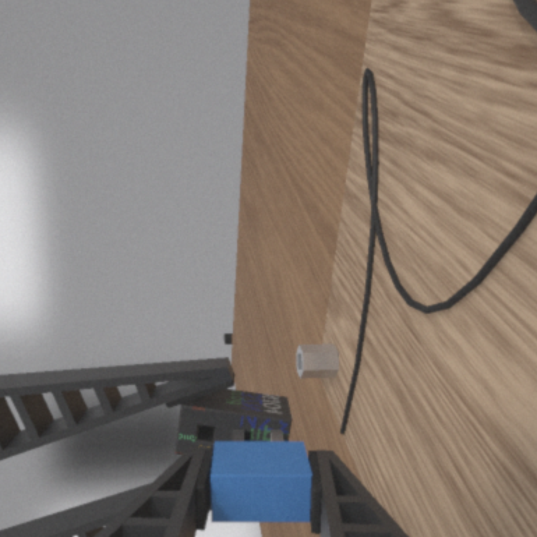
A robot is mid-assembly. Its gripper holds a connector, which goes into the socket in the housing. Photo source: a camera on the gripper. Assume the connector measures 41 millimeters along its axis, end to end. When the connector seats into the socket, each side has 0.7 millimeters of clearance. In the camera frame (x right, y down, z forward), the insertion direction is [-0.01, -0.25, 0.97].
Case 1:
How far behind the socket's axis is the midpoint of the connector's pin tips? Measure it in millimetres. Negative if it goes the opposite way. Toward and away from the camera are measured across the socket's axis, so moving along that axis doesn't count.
-1.6
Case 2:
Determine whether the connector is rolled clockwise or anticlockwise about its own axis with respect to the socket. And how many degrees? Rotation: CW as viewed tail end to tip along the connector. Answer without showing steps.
7.9° anticlockwise
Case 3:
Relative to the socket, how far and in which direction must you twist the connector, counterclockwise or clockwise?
Twist it 7.9° clockwise.
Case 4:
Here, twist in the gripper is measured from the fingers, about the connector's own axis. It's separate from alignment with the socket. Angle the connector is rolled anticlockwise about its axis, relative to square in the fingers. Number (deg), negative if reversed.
0.0
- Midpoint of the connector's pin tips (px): [257, 435]
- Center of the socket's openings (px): [224, 437]
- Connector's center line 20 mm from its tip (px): [258, 462]
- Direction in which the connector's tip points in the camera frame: [-0.02, -0.24, 0.97]
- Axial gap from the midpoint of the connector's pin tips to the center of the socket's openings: 1.5 mm
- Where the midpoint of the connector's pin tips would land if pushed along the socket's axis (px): [257, 433]
